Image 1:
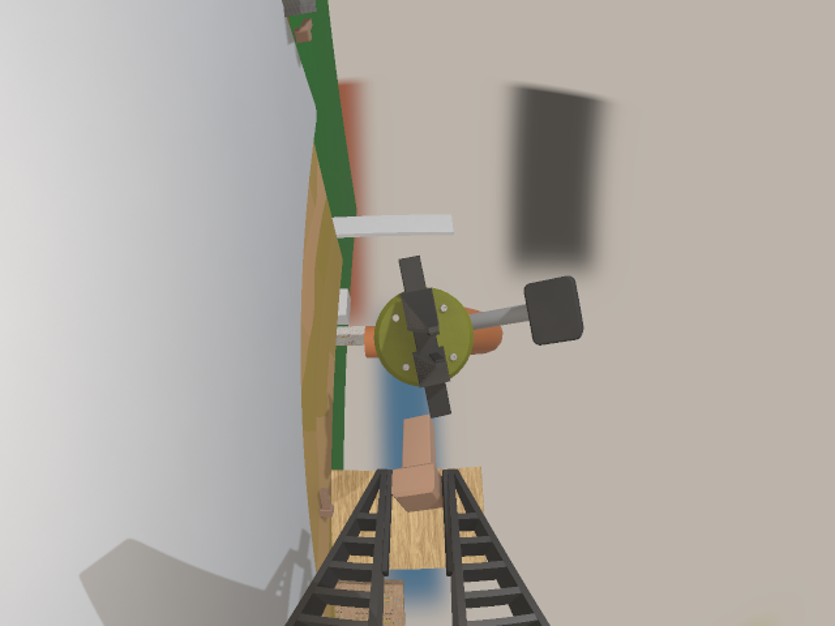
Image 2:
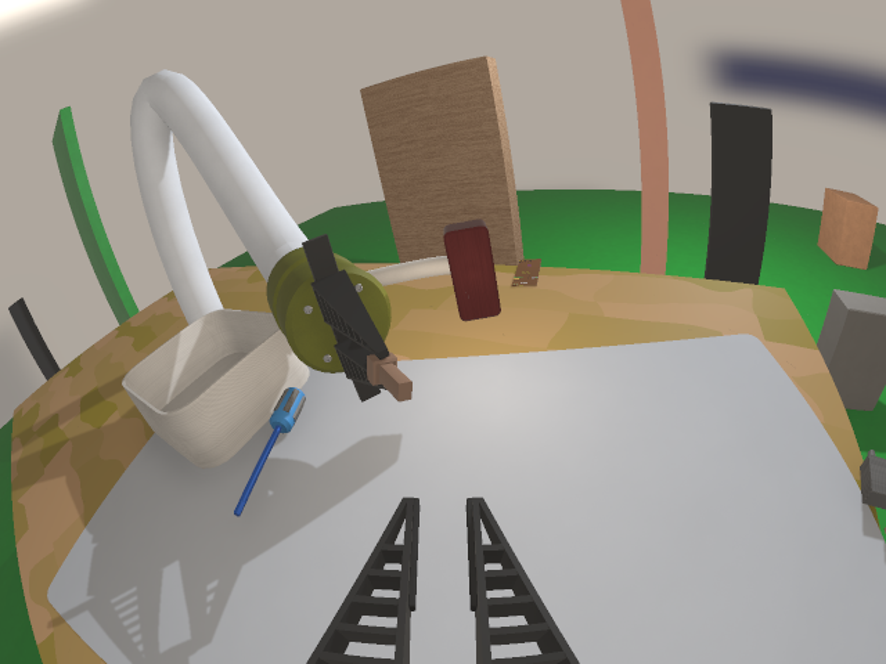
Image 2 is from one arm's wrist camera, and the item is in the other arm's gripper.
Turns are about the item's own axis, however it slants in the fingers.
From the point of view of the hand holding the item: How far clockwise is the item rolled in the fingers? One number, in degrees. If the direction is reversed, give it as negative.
-18

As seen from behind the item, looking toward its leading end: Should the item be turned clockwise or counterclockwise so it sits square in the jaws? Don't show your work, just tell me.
clockwise

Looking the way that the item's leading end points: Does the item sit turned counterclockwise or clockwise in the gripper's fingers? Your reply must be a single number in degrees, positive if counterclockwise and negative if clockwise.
18

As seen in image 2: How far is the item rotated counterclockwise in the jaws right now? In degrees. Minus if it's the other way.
-18
